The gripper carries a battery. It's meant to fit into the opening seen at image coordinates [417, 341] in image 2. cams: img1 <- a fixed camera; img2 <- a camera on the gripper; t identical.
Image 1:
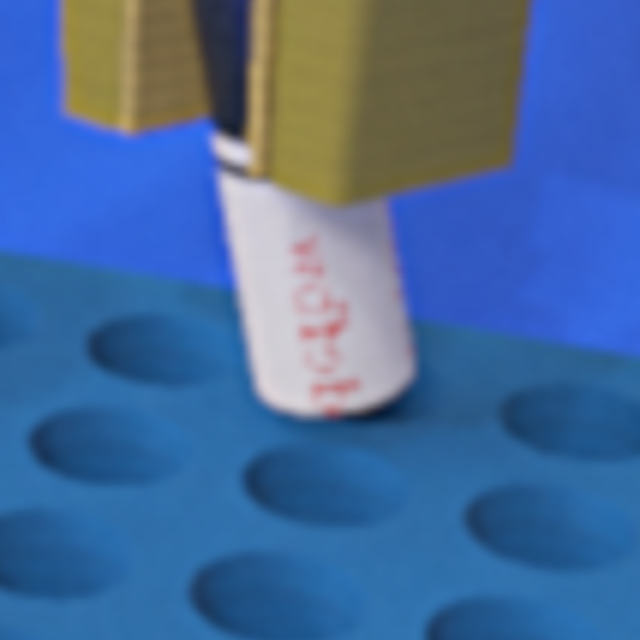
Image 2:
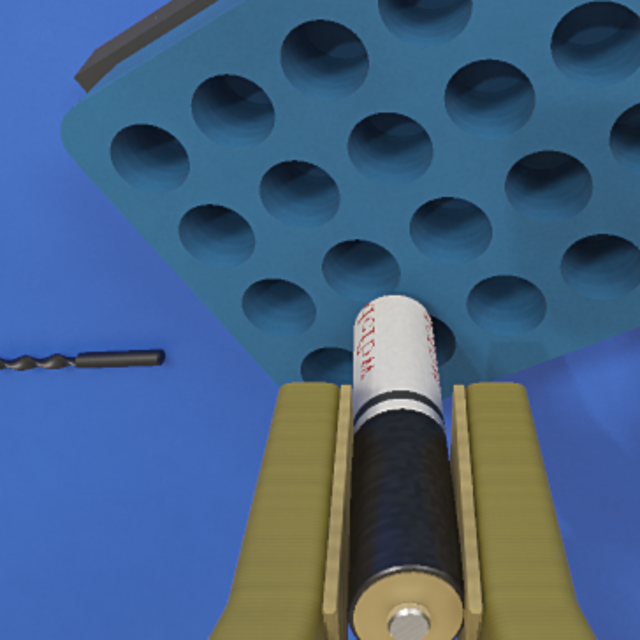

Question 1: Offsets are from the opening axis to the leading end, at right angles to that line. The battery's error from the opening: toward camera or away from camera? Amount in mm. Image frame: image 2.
Toward camera, 8.5 mm.
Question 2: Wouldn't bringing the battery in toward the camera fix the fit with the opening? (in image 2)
No
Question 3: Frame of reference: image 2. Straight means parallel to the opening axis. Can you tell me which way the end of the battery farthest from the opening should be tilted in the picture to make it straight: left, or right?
Left
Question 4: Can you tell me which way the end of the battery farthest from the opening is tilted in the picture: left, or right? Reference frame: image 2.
Right
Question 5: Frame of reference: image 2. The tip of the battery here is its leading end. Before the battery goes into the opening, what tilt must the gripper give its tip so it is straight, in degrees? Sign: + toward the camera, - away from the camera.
+9°
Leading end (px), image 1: [336, 377]
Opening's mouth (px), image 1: [367, 385]
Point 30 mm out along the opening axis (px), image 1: [389, 95]
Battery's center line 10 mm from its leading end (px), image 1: [319, 280]
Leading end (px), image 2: [393, 327]
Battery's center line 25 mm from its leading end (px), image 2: [399, 439]
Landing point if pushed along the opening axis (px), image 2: [396, 305]
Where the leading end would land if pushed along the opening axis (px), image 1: [332, 430]
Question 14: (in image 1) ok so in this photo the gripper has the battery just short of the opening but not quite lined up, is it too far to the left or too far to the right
too far to the left
